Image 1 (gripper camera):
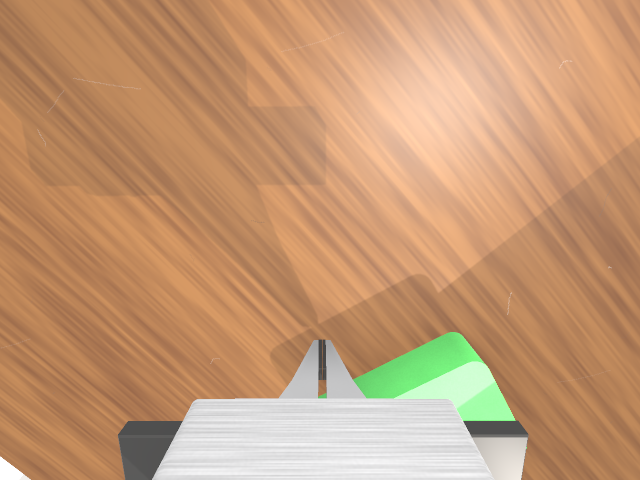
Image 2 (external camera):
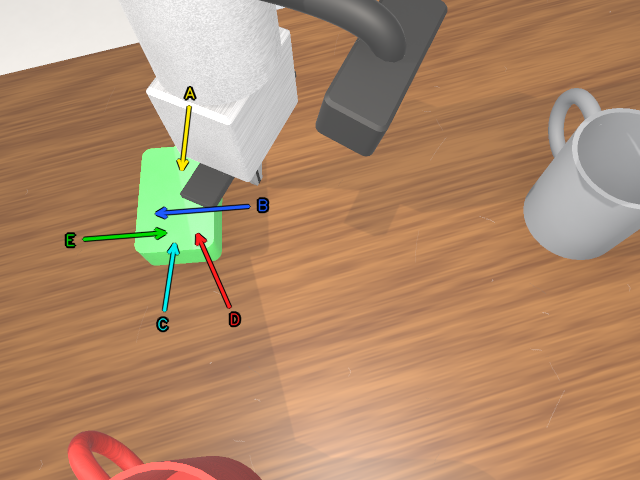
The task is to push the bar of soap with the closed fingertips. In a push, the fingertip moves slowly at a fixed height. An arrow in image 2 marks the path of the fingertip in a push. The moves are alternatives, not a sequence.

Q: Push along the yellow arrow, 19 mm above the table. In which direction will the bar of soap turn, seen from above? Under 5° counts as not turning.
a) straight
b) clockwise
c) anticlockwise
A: a

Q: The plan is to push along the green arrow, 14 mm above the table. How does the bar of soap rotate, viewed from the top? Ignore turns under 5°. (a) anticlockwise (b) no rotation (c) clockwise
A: a

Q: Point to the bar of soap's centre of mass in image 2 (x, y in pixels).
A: (181, 204)
